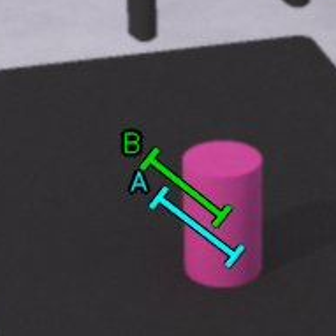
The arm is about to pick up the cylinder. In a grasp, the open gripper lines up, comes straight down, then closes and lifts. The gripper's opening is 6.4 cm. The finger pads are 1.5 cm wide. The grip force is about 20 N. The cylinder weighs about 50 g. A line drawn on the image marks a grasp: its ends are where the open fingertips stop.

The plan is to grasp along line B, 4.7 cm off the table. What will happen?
It slips out as the fingers close.
